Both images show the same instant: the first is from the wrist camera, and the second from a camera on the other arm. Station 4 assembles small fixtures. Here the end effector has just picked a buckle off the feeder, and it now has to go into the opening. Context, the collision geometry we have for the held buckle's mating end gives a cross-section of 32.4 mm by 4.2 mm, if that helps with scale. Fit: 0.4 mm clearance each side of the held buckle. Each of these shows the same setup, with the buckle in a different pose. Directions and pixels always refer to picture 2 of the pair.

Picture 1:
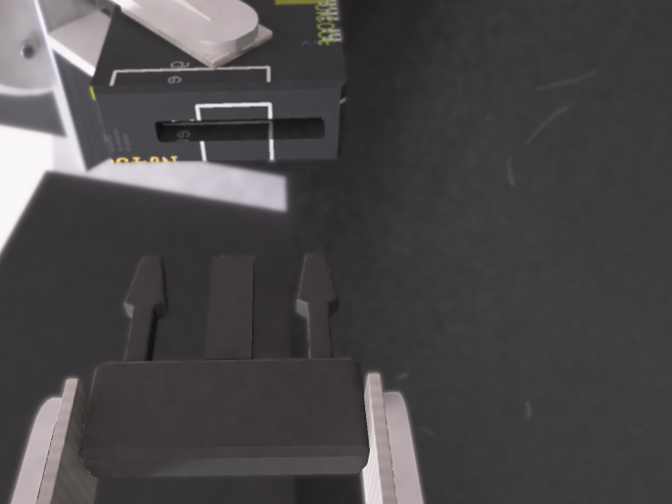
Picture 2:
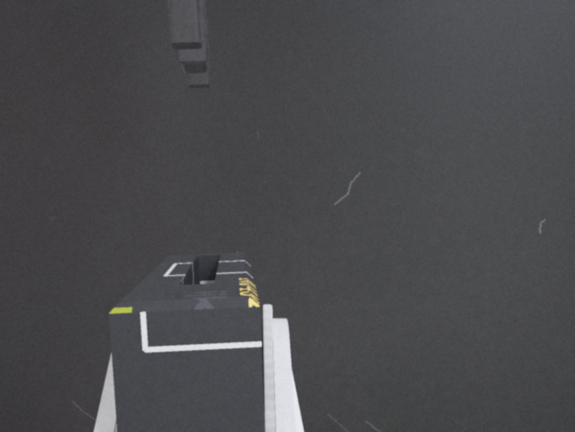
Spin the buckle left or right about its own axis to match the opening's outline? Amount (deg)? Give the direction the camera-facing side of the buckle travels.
0 degrees
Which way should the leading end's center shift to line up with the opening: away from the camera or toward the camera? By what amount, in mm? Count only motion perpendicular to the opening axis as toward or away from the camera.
0 mm
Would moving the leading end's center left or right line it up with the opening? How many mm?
0 mm

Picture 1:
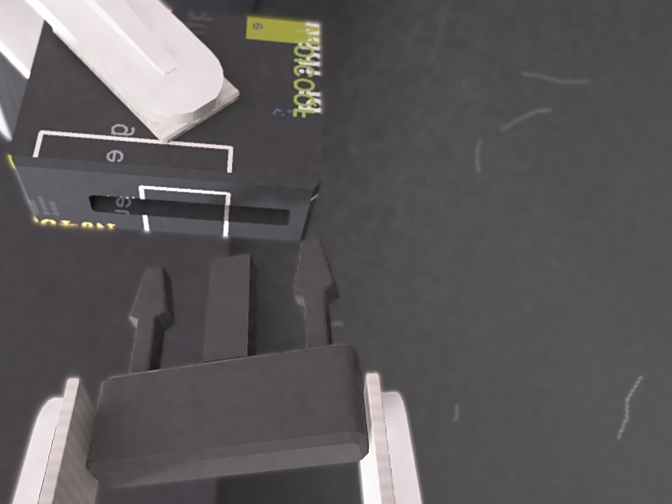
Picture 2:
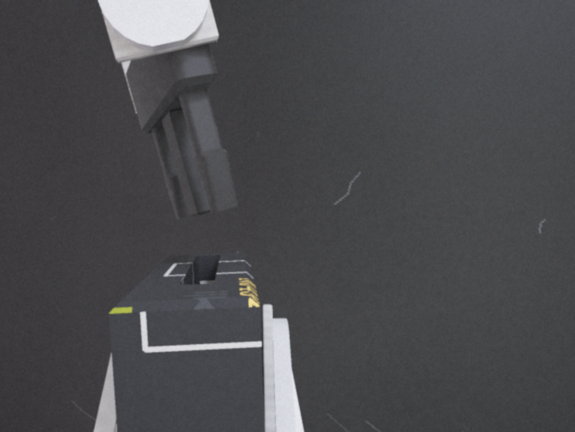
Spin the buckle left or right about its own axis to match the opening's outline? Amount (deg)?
20 degrees left
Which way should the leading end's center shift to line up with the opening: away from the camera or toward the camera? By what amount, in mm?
8 mm toward
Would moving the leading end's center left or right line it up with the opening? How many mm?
0 mm

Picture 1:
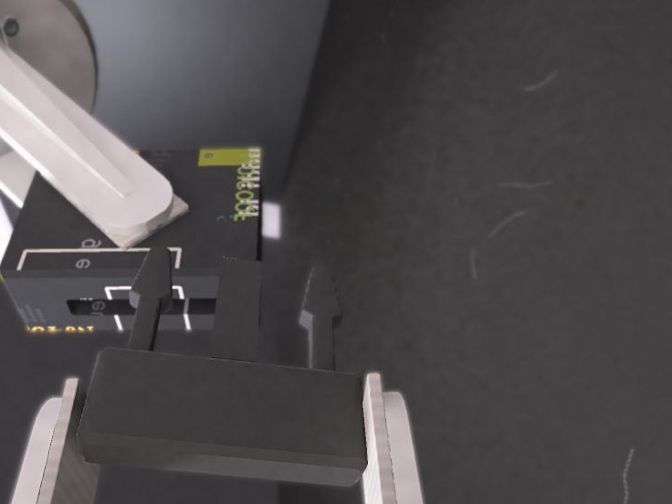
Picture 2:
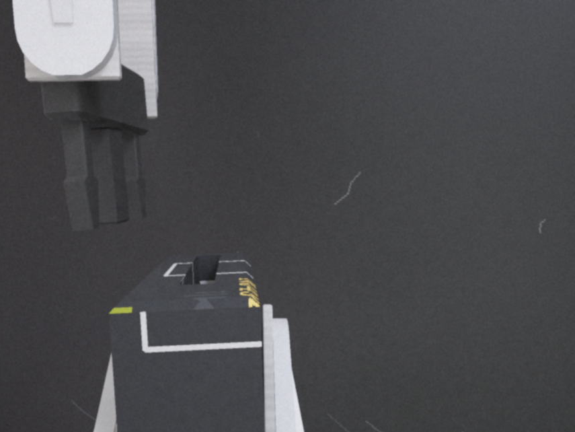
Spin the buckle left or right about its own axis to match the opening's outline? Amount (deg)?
10 degrees right
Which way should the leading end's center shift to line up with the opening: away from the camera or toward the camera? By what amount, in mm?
22 mm toward
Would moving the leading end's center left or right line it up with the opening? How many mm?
17 mm right

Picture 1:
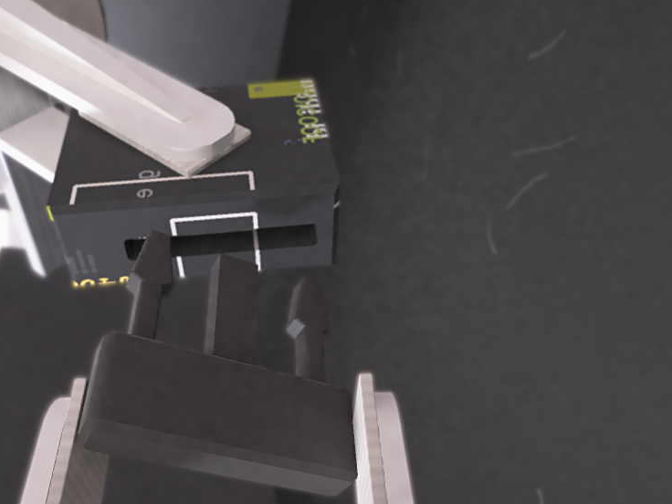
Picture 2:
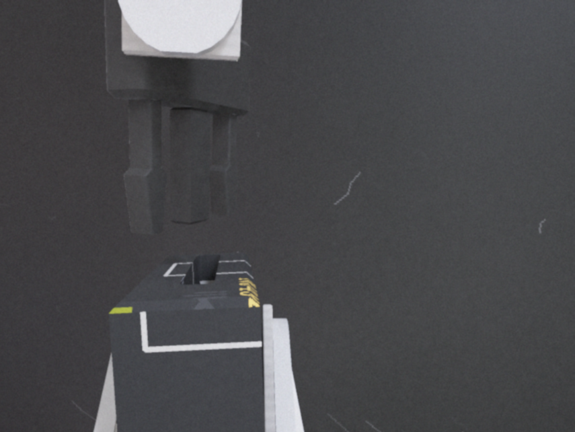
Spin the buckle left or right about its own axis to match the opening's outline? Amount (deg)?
26 degrees right
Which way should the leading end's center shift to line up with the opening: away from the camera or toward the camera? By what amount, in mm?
2 mm toward
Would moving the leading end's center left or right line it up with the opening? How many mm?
2 mm right

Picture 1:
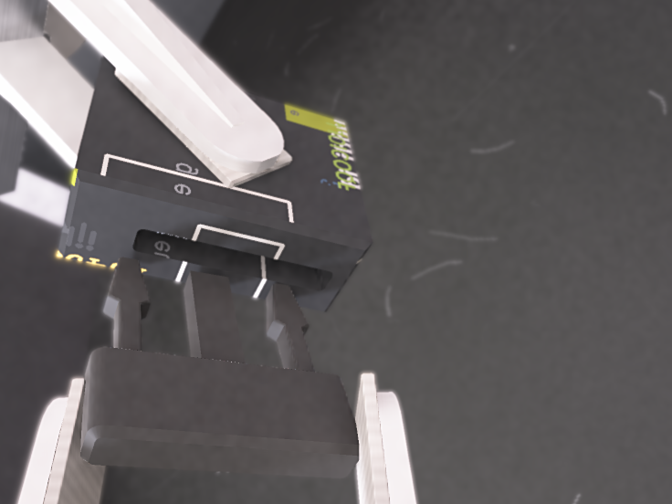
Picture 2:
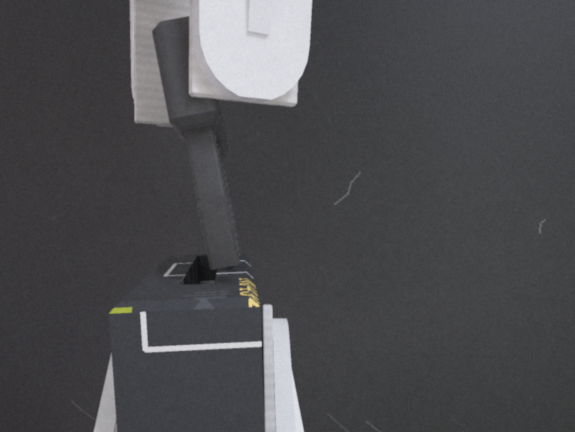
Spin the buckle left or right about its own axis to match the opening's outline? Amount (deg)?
1 degree right
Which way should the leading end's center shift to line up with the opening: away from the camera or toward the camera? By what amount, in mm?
4 mm away
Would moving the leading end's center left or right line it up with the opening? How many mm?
4 mm left

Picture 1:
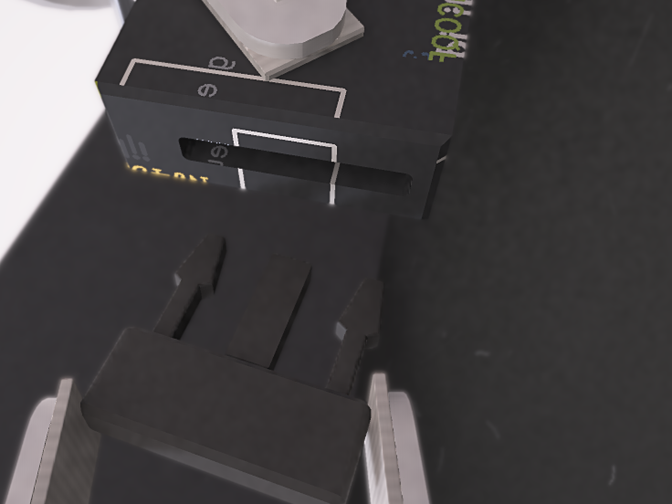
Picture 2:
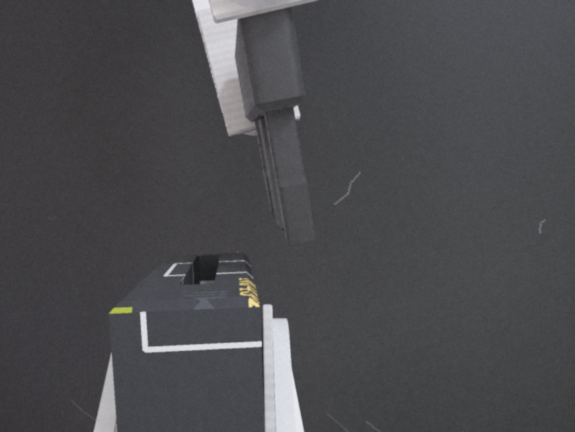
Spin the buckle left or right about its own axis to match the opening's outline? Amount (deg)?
0 degrees
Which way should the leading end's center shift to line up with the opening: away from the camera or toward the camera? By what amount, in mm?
2 mm toward
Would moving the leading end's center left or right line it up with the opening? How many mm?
16 mm left
